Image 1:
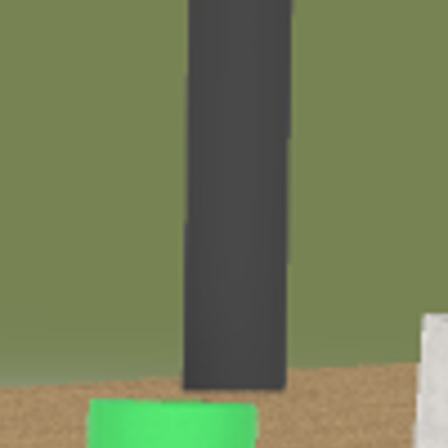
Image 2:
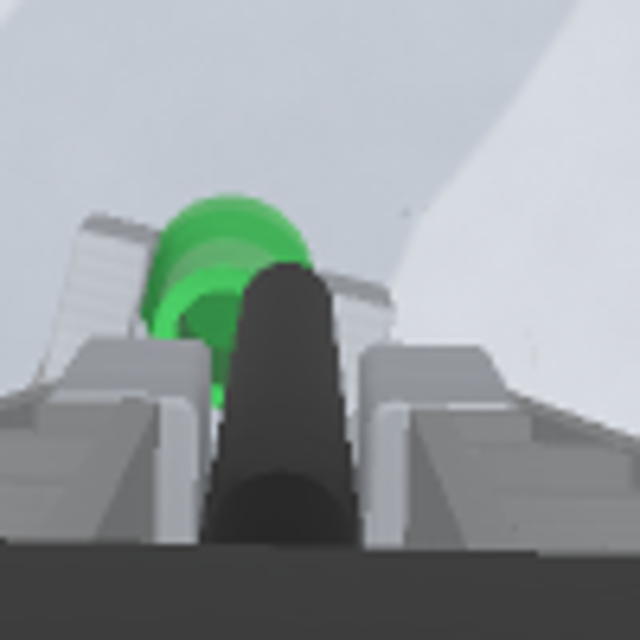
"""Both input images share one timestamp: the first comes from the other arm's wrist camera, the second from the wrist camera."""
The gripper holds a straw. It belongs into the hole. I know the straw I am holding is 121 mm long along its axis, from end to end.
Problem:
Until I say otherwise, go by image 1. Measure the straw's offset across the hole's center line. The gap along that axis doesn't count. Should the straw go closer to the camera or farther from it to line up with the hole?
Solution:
Closer
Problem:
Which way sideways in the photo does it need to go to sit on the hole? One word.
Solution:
left
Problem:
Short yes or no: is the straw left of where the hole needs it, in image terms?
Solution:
No
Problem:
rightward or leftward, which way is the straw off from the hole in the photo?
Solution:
rightward
